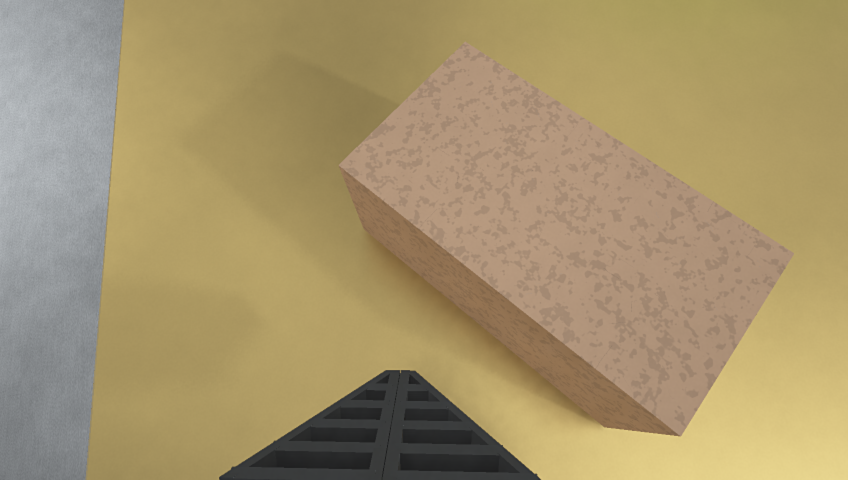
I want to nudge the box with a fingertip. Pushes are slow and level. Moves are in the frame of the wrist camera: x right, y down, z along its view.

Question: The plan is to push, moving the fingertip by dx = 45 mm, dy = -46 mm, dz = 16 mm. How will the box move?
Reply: It slides along with almost no turn.
